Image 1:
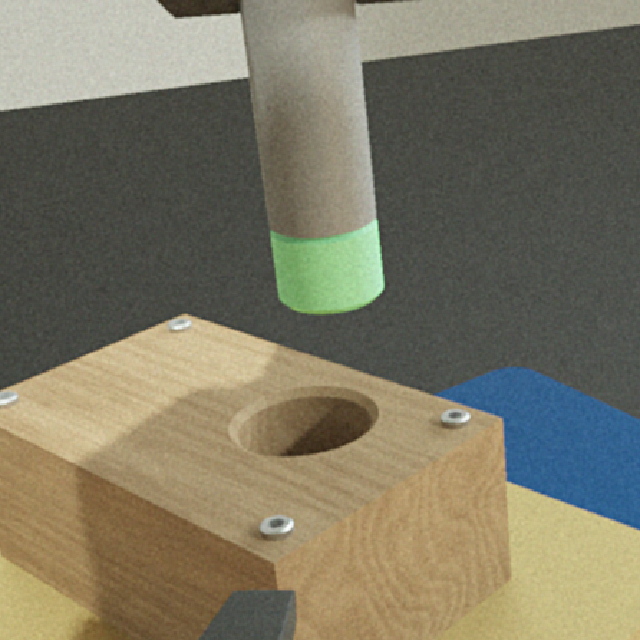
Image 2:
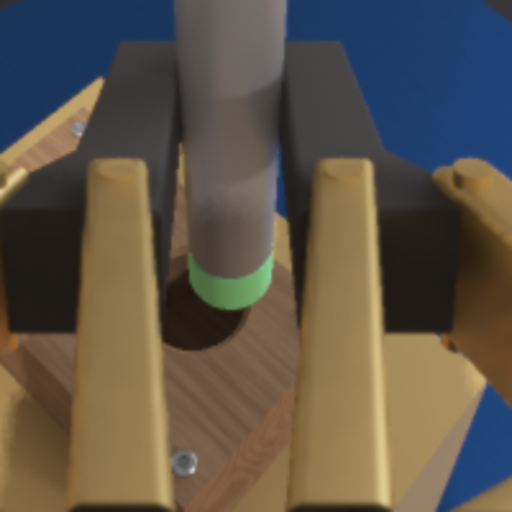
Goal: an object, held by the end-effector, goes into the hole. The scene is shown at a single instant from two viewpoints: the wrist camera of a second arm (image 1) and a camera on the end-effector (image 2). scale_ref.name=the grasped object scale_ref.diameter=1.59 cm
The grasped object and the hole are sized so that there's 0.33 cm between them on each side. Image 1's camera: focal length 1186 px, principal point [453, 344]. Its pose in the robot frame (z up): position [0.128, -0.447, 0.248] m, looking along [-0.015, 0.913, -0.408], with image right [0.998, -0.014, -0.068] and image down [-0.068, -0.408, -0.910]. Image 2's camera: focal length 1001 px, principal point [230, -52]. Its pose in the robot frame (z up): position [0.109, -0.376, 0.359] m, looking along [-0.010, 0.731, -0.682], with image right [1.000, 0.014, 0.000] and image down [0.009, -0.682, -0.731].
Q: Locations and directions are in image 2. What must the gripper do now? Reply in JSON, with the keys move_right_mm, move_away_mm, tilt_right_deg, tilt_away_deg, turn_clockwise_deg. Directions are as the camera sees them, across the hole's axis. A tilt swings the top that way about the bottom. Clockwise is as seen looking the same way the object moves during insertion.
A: {"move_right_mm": -7.7, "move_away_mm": 8.5, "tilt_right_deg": 0, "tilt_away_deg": 0, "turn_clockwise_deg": 0}
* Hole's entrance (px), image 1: [304, 419]
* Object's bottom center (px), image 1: [332, 296]
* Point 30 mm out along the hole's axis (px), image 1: [281, 251]
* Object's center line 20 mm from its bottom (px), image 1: [317, 169]
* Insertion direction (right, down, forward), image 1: [0.07, 0.91, 0.41]
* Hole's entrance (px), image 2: [193, 297]
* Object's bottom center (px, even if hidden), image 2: [230, 273]
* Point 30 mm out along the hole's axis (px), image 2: [189, 221]
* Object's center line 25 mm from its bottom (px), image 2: [230, 200]
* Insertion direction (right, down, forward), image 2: [0.00, 0.73, 0.68]
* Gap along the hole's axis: 25.0 mm
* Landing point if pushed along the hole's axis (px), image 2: [230, 333]
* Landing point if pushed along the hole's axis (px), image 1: [349, 439]
